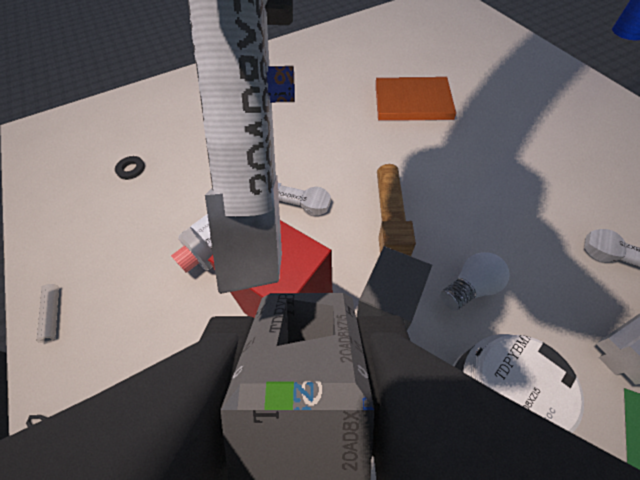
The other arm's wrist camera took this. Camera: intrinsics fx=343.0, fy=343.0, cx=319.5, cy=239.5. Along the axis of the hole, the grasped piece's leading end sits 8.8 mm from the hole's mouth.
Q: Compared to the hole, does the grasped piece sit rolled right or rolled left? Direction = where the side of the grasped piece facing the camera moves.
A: right

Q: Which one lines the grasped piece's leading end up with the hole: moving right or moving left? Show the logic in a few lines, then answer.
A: Tip at (254, 270), hole at (308, 319)
Gap along the axis ≈ 8.8 mm
Pushed straight in, it lands at (257, 318)
Its miss has a component of 50.3 px left
Scale that way ≈ 5.93 px/mm
Offset = 50.3 / 5.93 = 8.5 mm
So: right

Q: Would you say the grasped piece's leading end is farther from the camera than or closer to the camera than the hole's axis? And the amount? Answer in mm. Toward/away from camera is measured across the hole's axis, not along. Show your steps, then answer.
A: Tip at (254, 270), hole at (308, 319)
Gap along the axis ≈ 8.8 mm
Pushed straight in, it lands at (257, 318)
Its miss has a component of 4.1 px farther from the camera
Scale that way ≈ 2.96 px/mm
Offset = 4.1 / 2.96 = 1.4 mm
So: farther, 1.4 mm

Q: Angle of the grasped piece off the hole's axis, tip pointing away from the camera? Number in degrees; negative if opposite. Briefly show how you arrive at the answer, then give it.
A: If it were straight, the grasped piece would be seen about 69° from end-on
It's seen about 64° from end-on
Its back end leans 69 - 64 = 5° closer to the camera, so its tip points farther from the camera
So: 5

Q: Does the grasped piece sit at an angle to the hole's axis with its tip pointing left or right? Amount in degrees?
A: right, 1°

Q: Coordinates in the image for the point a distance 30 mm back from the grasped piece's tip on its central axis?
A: (236, 64)

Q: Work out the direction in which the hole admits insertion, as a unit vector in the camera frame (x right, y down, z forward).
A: [0.01, 0.96, 0.29]

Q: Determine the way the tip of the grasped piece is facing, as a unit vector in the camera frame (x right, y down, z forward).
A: [0.01, 0.93, 0.37]

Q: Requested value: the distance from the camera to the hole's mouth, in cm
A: 6.0 cm

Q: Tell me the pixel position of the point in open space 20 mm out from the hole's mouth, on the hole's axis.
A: (306, 202)

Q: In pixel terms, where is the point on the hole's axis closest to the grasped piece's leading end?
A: (307, 270)
